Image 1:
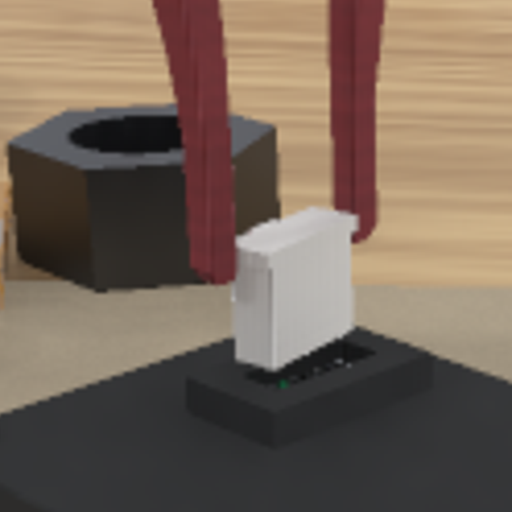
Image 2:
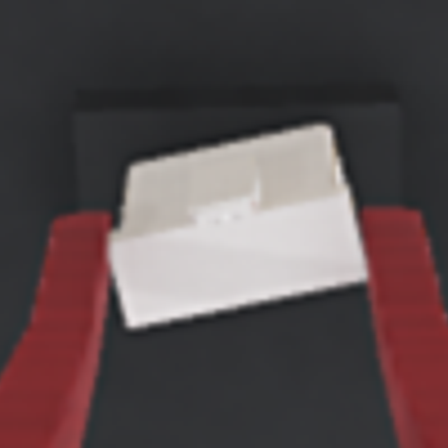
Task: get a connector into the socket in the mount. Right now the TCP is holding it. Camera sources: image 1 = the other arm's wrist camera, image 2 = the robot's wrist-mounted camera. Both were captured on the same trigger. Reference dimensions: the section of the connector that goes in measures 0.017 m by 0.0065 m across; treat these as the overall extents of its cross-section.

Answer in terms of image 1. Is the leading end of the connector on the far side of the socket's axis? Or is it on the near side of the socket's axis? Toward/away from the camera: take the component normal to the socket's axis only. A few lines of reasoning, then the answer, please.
Image 1: leading end at [295, 345], socket at [310, 364]
Image 2: leading end at [236, 179], socket at [238, 200]
Let g be the gap along the axis, d the offset away from image 1's camera, and s the offset to the right in image 1
s ≈ -1.8 mm
In image 1 it looks 2.4 mm out along the axis: 0.93 g + 0.37 d = 2.4
In image 2 it looks -1.7 mm out along the axis: 0.41 g - 0.71 d + 0.58 s = -1.7
Solving: g = 1.8 mm, d = 2.0 mm
Answer: Far side

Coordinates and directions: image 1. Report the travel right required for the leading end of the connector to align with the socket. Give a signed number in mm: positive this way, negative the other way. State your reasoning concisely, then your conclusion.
Leading end at [295, 345], socket at [310, 364]
Gap along the axis ≈ 1.8 mm
Pushed straight in, it lands at [296, 358]
Its miss has a component of 14.4 px left
Scale that way ≈ 7.94 px/mm
Offset = 14.4 / 7.94 = 1.8 mm
Answer: +1.8

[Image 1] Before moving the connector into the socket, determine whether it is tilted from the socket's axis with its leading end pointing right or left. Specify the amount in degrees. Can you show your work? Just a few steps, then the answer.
Leading end at [295, 345]
10 mm back along its center line: [292, 270]
If it were straight, that would be at [292, 270]
The difference has a component of 0.0 px left
At about 8.08 px/mm, that's 0.0 / 8.08 = 0.0 mm
Its back end leans asin(0.0 / 10) = 0° that way
Answer: 0°

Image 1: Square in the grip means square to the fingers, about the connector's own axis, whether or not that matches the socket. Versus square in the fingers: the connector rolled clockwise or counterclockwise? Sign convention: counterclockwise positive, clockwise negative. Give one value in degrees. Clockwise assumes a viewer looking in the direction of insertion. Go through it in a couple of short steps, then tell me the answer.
Across its leading end, its midline runs from [274, 340] to [316, 350]
Square in the fingers, that would run from [278, 339] to [313, 352]
So it's rolled about 12° counterclockwise
Answer: +12

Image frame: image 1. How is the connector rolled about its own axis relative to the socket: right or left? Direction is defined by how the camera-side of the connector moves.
Right
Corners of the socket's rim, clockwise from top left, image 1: [239, 375], [342, 339], [379, 352], [277, 390]
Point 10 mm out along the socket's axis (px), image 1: [307, 289]
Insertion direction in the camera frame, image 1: [-0.01, 0.91, 0.42]
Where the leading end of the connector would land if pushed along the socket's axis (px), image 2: [236, 170]
